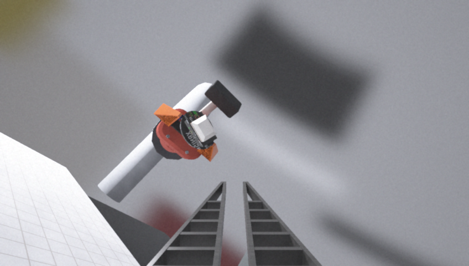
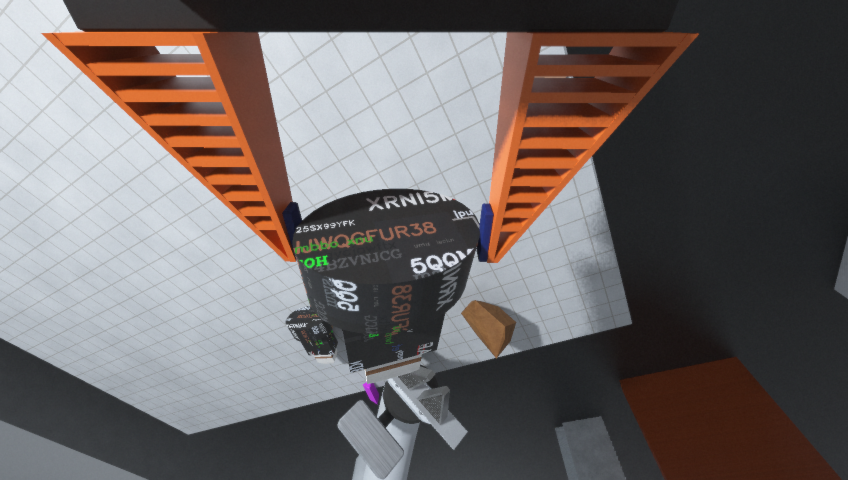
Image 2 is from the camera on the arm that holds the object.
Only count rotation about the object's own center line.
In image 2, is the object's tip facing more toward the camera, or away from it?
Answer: Away
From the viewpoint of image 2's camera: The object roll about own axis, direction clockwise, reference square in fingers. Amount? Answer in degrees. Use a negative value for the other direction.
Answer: -18
